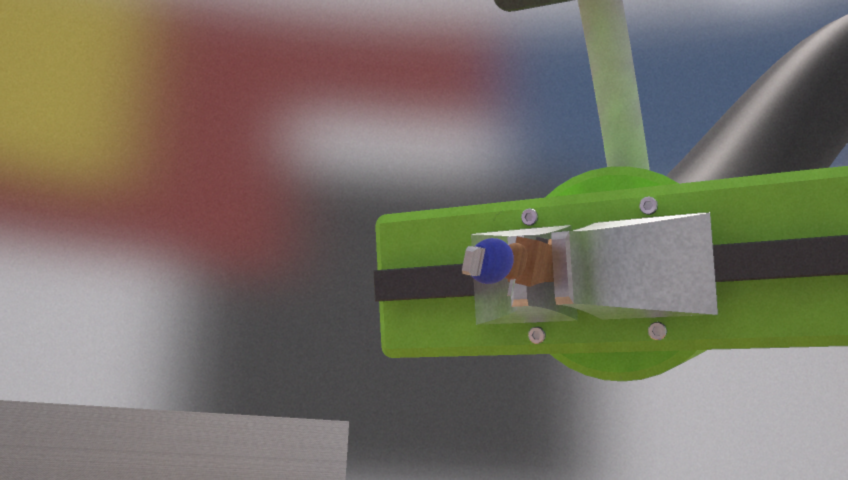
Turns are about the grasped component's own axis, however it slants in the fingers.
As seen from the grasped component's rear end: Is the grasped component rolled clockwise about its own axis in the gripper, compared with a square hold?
no
